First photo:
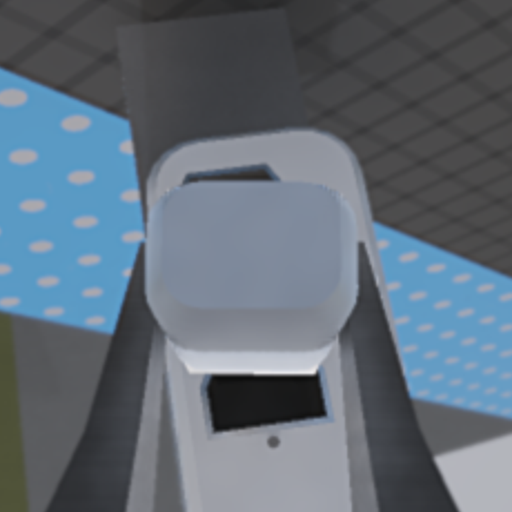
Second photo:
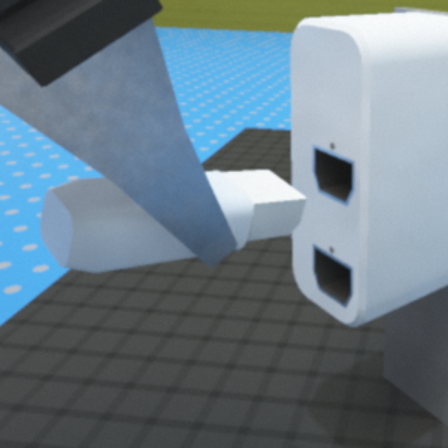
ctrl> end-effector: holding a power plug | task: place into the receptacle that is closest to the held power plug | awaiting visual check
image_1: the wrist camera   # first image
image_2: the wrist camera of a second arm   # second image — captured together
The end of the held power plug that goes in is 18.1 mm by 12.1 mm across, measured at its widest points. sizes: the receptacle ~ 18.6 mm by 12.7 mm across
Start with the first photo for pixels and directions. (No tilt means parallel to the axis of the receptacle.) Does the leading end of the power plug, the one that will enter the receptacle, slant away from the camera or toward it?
away
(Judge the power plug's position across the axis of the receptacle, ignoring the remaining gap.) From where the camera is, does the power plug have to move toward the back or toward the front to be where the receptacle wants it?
front
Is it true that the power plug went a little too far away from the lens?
Yes
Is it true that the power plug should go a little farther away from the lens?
No
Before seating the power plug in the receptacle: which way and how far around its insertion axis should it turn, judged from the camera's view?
counterclockwise 9°
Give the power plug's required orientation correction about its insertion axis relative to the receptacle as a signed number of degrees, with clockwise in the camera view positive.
-9°
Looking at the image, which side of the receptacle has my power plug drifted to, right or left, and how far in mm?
Left, 3.2 mm
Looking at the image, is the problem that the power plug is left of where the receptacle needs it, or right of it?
It's left of it.
